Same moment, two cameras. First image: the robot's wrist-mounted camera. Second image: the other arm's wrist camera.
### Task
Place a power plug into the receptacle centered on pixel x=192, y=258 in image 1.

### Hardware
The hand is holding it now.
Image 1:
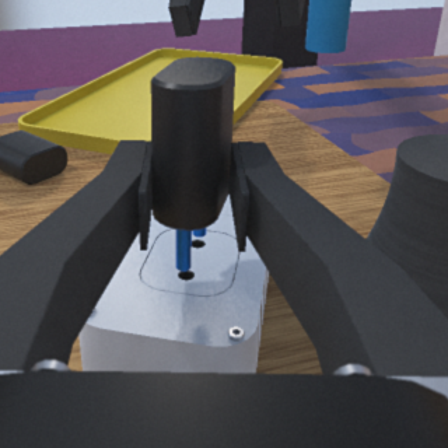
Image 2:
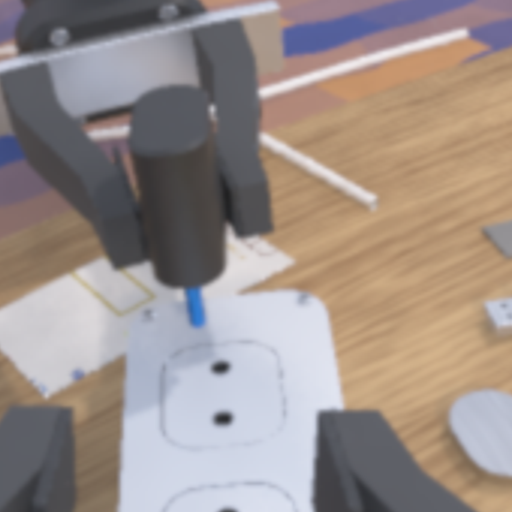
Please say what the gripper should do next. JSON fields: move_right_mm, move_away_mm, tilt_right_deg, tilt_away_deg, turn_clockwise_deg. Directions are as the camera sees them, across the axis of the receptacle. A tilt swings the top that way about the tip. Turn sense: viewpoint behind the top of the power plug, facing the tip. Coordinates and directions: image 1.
{"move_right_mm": 0.2, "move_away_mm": 19.0, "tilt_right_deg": -1, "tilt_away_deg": -1, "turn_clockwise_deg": -3}

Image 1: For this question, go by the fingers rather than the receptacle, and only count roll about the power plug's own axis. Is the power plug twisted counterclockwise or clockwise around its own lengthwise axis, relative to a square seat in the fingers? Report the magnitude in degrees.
Clockwise, 15°
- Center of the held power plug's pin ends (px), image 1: [191, 250]
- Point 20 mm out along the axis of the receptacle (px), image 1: [192, 207]
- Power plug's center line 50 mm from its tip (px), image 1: [195, 86]
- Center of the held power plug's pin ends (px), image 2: [199, 299]
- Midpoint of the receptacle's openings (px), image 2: [221, 392]
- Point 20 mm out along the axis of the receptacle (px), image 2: [213, 332]
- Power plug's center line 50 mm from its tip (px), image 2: [171, 132]
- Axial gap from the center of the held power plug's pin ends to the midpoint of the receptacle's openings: 0.0160 m
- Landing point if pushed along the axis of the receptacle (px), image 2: [206, 346]
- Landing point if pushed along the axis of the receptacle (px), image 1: [191, 294]

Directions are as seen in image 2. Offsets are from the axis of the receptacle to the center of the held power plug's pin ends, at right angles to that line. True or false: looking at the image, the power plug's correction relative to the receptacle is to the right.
True

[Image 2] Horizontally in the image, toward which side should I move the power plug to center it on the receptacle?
The right.
